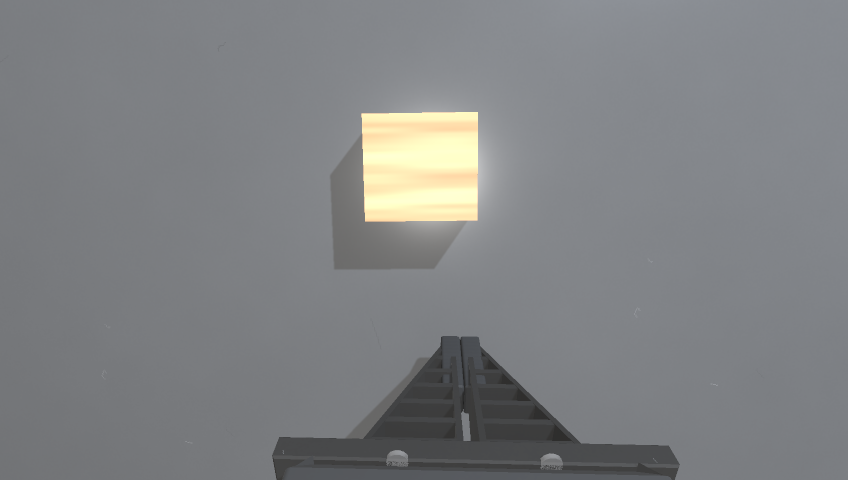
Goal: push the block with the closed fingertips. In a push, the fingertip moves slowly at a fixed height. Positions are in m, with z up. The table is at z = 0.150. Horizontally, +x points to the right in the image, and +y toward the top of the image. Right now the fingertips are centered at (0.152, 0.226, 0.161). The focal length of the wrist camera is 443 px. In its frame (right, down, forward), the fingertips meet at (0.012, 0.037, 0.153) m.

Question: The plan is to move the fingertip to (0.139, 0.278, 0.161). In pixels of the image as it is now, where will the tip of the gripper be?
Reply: (421, 196)

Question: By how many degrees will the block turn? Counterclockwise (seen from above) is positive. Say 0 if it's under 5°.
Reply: 0
